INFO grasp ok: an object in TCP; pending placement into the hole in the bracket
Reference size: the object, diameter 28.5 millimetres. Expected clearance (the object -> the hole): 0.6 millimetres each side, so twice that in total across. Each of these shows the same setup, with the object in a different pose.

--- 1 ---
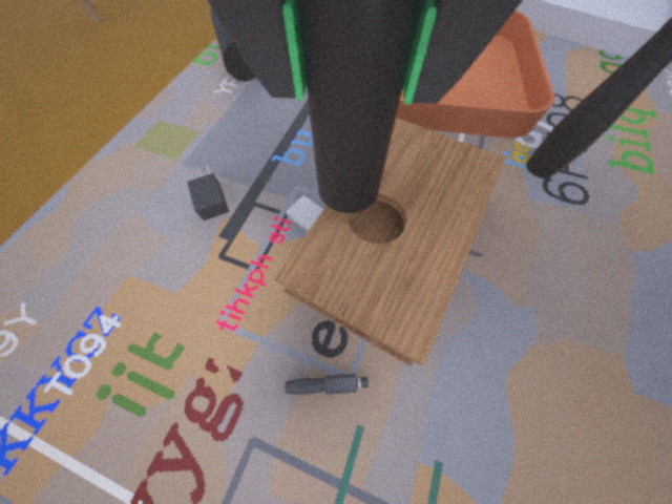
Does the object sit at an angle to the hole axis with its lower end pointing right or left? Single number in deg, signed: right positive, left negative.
0

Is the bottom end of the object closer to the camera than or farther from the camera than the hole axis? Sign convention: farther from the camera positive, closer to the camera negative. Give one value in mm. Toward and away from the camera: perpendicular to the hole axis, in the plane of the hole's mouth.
6

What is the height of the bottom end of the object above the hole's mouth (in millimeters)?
13

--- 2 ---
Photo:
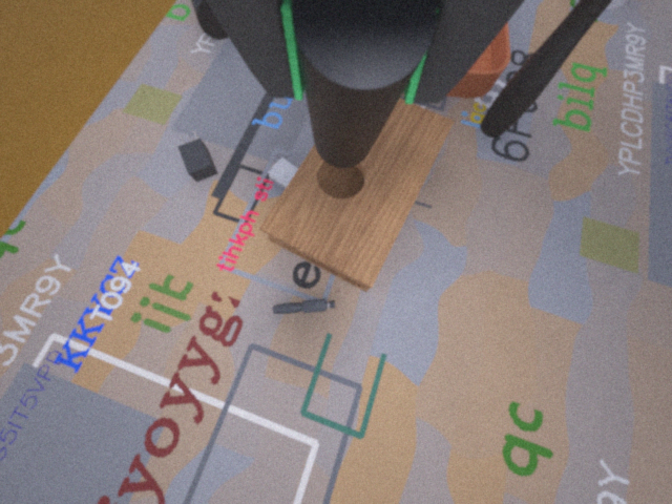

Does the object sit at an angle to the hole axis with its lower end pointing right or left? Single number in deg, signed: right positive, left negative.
-2

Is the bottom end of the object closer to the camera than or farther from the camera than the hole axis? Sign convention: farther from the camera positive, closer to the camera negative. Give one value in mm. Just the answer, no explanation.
1

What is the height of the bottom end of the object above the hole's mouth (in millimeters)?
33
